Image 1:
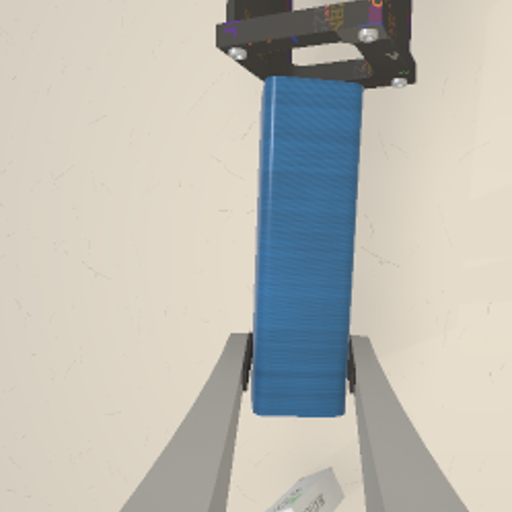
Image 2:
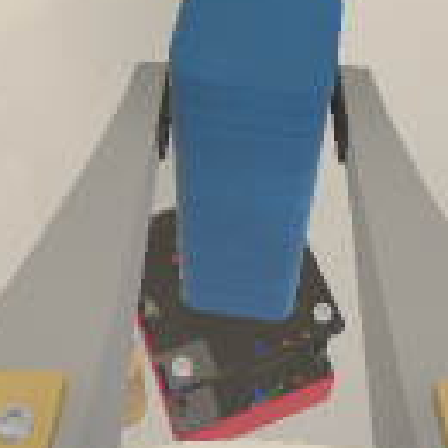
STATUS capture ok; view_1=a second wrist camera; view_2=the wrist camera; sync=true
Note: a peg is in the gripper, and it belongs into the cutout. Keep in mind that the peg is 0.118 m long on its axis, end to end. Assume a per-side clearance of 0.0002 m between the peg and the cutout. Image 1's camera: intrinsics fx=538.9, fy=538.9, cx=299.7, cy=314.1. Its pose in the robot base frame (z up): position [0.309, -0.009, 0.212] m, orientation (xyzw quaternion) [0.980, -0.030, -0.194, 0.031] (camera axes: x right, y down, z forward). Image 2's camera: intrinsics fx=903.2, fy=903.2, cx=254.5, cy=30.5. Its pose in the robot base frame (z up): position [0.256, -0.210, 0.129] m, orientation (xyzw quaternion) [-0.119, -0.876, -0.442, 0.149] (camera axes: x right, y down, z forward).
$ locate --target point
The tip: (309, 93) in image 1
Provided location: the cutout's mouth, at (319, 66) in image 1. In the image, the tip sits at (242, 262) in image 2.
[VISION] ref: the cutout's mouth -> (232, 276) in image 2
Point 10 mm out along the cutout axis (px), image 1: (318, 94)
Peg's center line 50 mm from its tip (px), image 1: (303, 230)
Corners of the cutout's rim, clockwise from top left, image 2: (163, 247), (262, 212), (304, 307), (199, 347)
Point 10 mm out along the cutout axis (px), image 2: (232, 264)
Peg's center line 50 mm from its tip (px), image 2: (248, 181)
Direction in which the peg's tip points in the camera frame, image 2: [-0.04, 0.64, 0.77]
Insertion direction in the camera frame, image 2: [-0.02, 0.61, 0.79]
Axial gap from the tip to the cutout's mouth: 9.7 mm
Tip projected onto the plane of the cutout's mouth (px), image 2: (242, 275)
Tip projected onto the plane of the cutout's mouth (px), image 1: (310, 66)
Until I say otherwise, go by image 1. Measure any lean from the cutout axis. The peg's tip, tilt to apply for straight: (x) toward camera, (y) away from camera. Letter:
y
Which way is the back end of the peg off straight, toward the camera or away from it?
Away from the camera, by 1.9°.
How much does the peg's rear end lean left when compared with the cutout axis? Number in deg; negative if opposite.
+1.4
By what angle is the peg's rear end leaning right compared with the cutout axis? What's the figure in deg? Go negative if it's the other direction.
-1.4
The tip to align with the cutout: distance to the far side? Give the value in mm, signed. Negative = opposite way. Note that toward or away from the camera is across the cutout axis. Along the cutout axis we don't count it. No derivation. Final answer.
-0.6
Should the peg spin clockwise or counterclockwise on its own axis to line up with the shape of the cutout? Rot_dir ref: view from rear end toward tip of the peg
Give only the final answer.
Counterclockwise
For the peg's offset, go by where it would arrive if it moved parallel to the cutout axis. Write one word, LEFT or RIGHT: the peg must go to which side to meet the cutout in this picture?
RIGHT
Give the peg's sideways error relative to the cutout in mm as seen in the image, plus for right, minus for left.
-3.2 mm
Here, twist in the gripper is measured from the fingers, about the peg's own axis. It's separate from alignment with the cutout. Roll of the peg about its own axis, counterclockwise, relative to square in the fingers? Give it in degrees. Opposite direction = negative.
-7.1
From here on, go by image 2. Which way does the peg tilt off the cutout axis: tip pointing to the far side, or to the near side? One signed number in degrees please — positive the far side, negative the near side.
-1.9
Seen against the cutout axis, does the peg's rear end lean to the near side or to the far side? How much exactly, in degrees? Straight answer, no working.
Far side, 1.9°
